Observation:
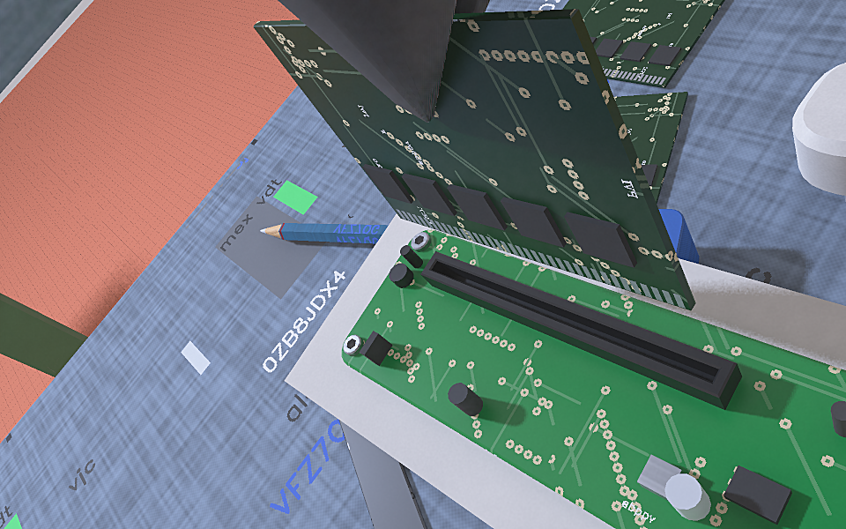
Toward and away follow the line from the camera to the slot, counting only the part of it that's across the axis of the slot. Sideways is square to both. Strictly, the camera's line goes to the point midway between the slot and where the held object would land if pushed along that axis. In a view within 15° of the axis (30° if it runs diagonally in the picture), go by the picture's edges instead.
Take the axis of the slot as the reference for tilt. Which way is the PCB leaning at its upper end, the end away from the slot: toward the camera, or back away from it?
Back away from it
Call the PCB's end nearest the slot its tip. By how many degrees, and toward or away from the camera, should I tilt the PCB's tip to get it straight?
7 degrees, away from the camera.
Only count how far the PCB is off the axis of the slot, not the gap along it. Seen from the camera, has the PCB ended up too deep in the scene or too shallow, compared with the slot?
Too shallow
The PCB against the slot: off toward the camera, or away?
toward the camera
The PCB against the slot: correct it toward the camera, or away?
away
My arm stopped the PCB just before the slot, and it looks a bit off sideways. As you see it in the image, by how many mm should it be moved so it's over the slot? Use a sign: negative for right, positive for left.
+2.1 mm
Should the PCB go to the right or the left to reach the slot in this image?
The left
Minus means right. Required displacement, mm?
2.1 mm
